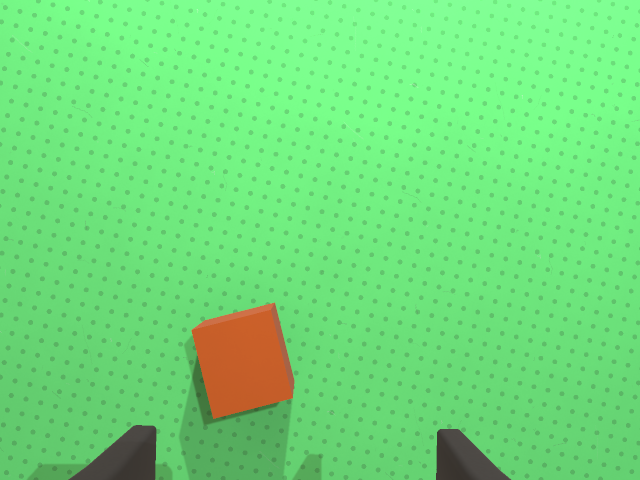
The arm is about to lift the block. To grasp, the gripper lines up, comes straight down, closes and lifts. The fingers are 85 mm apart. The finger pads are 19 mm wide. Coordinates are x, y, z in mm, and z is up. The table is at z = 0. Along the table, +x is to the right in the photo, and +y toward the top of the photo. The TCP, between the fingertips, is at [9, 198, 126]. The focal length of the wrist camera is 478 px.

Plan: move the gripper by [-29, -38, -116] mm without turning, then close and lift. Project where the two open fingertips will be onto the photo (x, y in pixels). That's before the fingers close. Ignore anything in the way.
[170, 433] and [326, 435]

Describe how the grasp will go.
The fingers miss it, and close on air.
